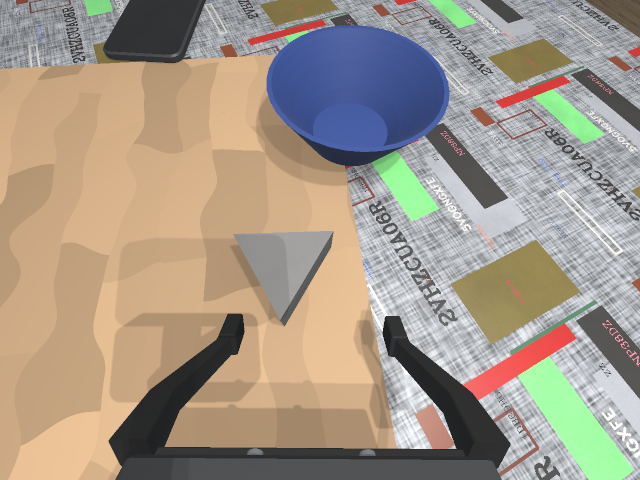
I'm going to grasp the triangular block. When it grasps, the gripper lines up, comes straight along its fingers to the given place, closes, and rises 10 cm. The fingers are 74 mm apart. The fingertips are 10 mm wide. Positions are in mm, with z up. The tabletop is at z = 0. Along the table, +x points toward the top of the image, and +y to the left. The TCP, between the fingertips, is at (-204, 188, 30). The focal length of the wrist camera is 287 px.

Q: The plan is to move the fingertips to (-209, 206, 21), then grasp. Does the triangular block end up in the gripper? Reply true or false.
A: false

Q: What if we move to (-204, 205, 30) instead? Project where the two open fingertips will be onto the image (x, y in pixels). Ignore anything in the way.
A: (209, 322) and (349, 324)
